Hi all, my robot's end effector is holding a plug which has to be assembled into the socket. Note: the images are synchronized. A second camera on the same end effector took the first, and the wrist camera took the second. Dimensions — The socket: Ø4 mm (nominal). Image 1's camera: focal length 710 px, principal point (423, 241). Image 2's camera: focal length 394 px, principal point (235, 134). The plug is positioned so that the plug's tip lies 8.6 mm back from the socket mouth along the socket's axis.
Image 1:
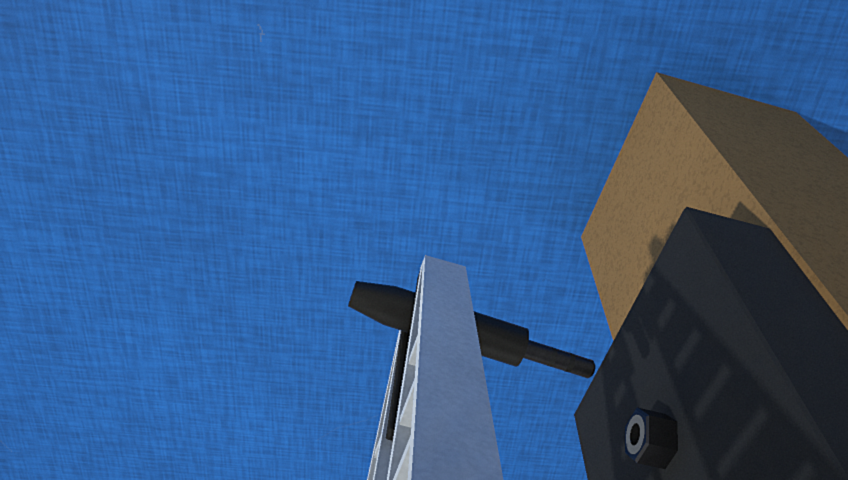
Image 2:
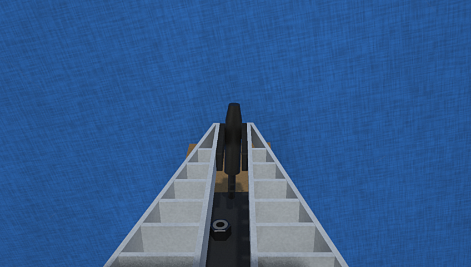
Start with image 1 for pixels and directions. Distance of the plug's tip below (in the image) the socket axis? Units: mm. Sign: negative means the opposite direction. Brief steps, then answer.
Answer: Leading end at (592, 370), socket at (635, 434)
Gap along the axis ≈ 8.6 mm
Pushed straight in, it lands at (636, 380)
Its miss has a component of 53.2 px up in the image
Scale that way ≈ 5.6 px/mm
Offset = 53.2 / 5.6 = 9.5 mm
Answer: -9.5

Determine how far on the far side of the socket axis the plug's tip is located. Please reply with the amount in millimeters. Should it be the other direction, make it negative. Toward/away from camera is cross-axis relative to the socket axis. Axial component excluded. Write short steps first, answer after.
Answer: Image 1: leading end at (592, 370), socket at (635, 434)
Image 2: leading end at (231, 197), socket at (220, 224)
Let g be the gap along the axis, d the offset away from image 1's camera, and s the offset downward in image 1
s ≈ -9.5 mm
In image 1 it looks 9.0 mm out along the axis: 0.9 g + 0.43 d + 0.02 s = 9.0
In image 2 it looks 5.9 mm across the axis (right is positive): -0.58 d - 0.82 s = 5.9
Solving: g = 8.7 mm, d = 3.3 mm
Answer: +3.3

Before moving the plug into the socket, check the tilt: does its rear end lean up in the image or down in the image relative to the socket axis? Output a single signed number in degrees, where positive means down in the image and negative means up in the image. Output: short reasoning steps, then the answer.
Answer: Leading end at (592, 370)
30 mm back along its center line: (437, 320)
If it were straight, that would be at (434, 333)
The difference has a component of 13.1 px up in the image
At about 5.64 px/mm, that's 13.1 / 5.64 = 2.3 mm
Its rear end leans asin(2.3 / 30) = 4° that way, so its leading end points down in the image
Answer: -4
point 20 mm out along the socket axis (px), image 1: (528, 410)
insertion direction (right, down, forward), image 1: [0.96, 0.24, 0.11]
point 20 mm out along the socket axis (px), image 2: (218, 187)
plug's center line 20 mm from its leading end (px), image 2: (232, 159)
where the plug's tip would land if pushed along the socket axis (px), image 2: (231, 212)
